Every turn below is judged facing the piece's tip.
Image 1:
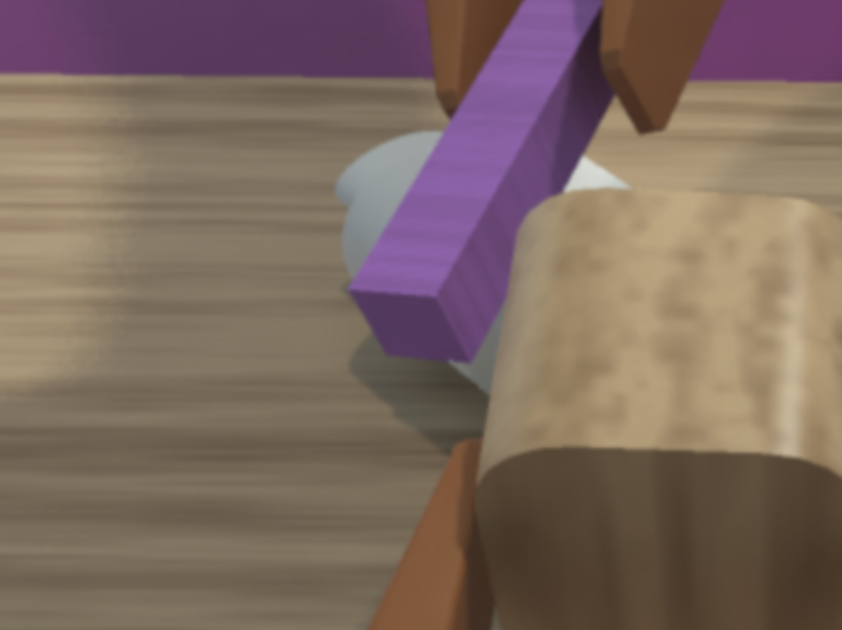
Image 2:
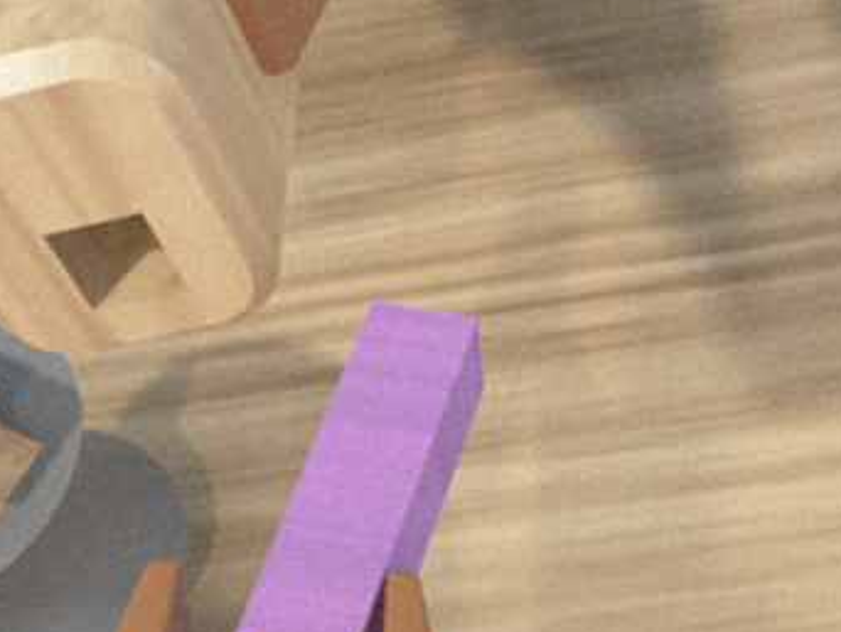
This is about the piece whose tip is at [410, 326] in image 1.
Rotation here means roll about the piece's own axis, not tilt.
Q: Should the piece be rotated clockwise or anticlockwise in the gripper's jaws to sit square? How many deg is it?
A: Anticlockwise, 7 degrees

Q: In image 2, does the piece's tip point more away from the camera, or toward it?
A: Away

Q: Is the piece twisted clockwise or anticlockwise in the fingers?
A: Clockwise
